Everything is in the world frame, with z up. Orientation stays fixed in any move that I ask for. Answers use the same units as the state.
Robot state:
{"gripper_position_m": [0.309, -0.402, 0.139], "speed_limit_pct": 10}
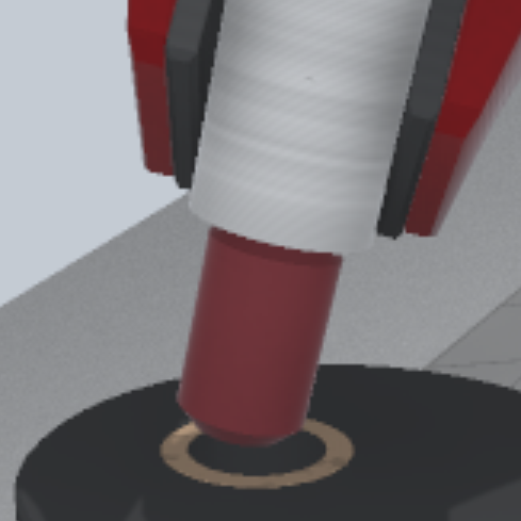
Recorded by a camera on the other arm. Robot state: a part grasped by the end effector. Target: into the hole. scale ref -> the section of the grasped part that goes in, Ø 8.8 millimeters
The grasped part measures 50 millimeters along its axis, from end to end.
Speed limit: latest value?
10%
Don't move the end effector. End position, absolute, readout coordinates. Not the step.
[0.309, -0.402, 0.139]
